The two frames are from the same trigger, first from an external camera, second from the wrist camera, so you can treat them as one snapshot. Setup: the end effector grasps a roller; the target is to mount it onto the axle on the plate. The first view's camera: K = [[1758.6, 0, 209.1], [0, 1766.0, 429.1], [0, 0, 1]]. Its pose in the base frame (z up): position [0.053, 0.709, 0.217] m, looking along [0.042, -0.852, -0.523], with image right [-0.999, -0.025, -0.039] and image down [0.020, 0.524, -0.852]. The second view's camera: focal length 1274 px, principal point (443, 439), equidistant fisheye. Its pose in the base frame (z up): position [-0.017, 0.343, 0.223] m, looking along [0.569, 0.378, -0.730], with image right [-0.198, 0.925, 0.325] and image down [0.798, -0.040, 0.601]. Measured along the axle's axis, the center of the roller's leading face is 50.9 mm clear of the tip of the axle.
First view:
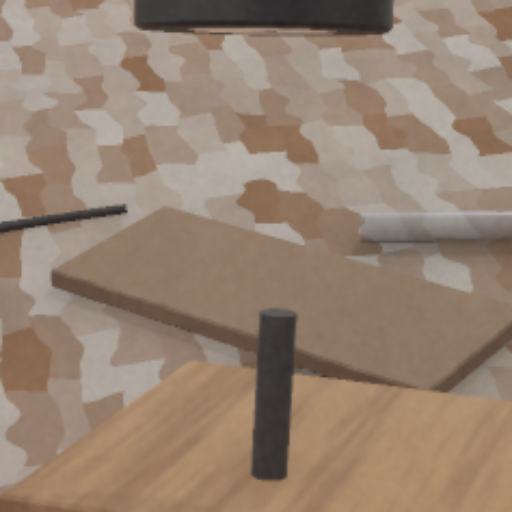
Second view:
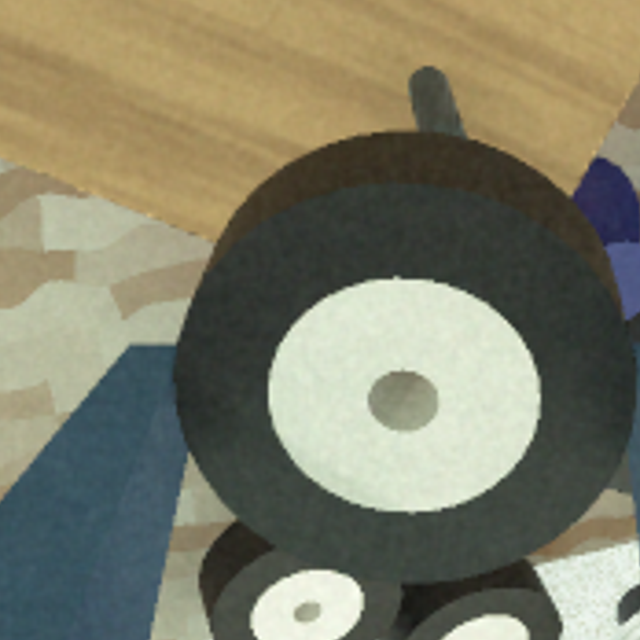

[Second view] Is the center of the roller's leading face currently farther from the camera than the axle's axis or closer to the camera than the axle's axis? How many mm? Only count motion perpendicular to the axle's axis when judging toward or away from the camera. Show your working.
The second view: leading end at (410, 328), axle at (445, 145)
The first view: leading end at (263, 31), axle at (278, 312)
Let g be the gap along the axis, d the offset away from the second view's camera, and s the offset to the right in the second view
s ≈ -9.2 mm
In the second view it looks 18.7 mm out along the axis: 0.33 g + 0.94 d + 0.07 s = 18.7
In the first view it looks 51.3 mm out along the axis: 0.98 g - 0.09 d - 0.2 s = 51.3
Solving: g = 50.7 mm, d = 2.8 mm
Answer: 2.8 mm farther

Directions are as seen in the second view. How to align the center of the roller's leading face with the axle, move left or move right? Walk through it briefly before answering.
Leading end at (410, 328), axle at (445, 145)
Gap along the axis ≈ 50.9 mm
Pushed straight on, it lands at (387, 173)
Its miss has a component of 62.3 px left
Scale that way ≈ 6.76 px/mm
Offset = 62.3 / 6.76 = 9.2 mm
Answer: Right
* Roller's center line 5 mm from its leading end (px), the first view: (263, 3)
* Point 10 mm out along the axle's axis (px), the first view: (281, 260)
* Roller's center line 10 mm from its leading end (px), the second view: (406, 371)
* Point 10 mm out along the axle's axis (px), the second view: (451, 168)
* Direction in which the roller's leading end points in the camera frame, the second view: [0.02, -0.54, 0.84]
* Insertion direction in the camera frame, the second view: [-0.09, -0.53, 0.84]
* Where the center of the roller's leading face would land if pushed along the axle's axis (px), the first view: (248, 302)

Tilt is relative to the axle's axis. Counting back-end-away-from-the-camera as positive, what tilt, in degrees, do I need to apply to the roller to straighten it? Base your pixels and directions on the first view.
-6 degrees

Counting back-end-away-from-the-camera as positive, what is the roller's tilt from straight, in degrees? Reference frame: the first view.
6 degrees

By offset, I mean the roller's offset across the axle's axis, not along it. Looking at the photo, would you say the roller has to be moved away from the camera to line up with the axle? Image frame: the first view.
No

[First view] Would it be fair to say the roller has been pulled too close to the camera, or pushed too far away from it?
pushed
